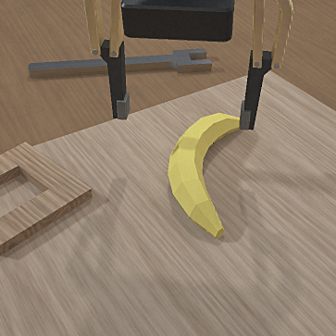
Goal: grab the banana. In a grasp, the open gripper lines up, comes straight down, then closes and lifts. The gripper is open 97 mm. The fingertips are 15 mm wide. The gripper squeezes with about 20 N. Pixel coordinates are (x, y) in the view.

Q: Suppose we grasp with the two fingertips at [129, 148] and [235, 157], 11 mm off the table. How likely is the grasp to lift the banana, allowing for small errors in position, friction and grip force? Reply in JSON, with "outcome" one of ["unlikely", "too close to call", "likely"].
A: {"outcome": "too close to call"}
